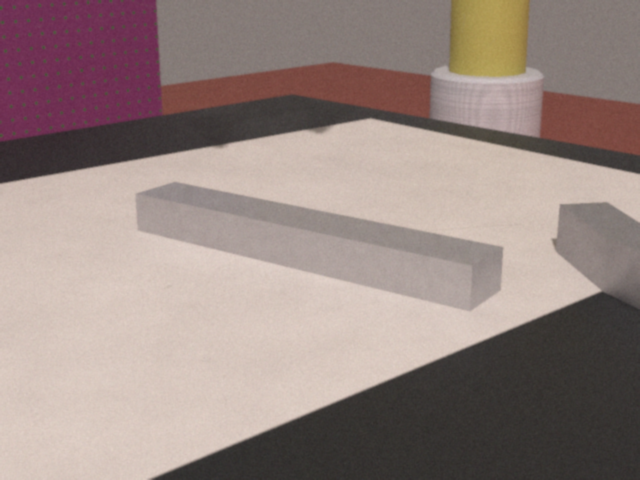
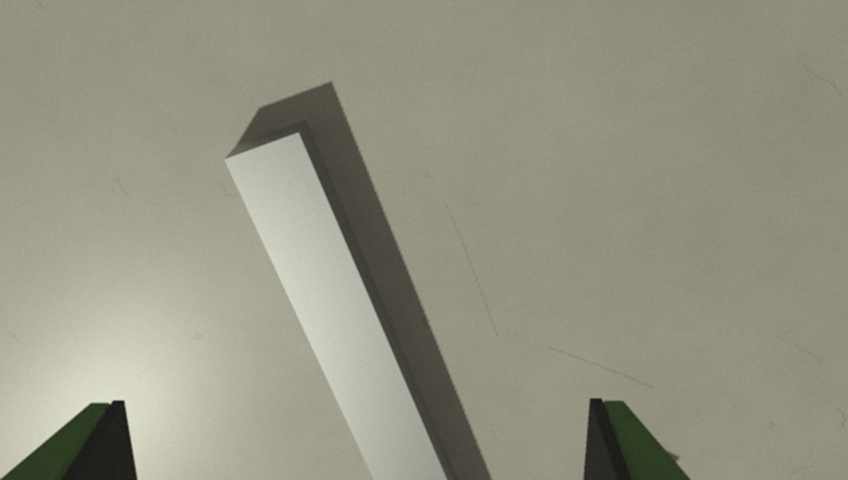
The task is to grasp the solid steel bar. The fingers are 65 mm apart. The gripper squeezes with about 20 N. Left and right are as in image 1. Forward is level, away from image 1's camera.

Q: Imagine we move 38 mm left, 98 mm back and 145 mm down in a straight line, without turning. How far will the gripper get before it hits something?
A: All the way
